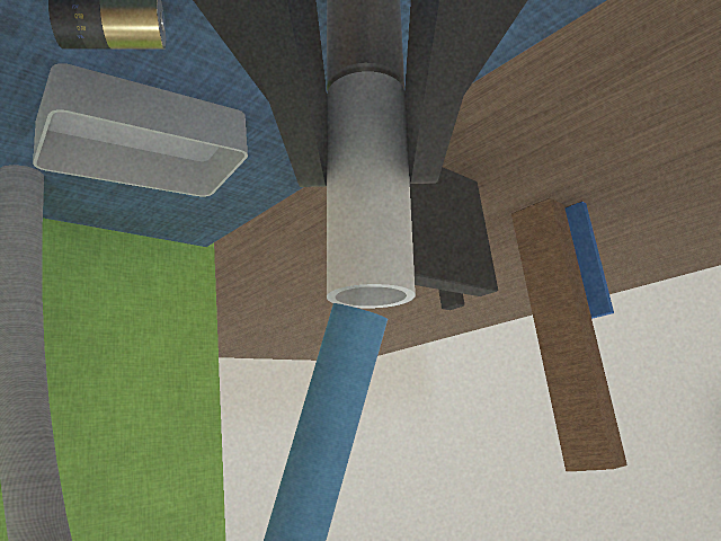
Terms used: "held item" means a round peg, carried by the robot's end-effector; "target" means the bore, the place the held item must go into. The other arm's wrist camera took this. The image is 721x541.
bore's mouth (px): (370, 297)
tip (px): (360, 311)
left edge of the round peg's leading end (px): (333, 303)
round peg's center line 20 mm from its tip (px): (326, 431)
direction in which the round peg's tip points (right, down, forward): [0.28, -0.95, 0.15]
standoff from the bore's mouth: 3 mm
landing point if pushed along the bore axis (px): (360, 291)

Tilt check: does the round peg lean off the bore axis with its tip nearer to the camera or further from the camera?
nearer

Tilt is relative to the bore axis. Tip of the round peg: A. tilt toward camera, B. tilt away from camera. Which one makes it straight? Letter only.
B

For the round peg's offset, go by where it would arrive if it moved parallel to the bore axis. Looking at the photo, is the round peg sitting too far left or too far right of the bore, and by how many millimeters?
Too far left, 2 mm

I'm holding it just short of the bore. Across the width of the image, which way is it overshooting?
To the left.

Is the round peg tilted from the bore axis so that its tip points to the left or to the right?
right

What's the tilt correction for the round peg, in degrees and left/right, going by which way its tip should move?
17° left

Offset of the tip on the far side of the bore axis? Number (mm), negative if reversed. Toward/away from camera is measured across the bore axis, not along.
-4
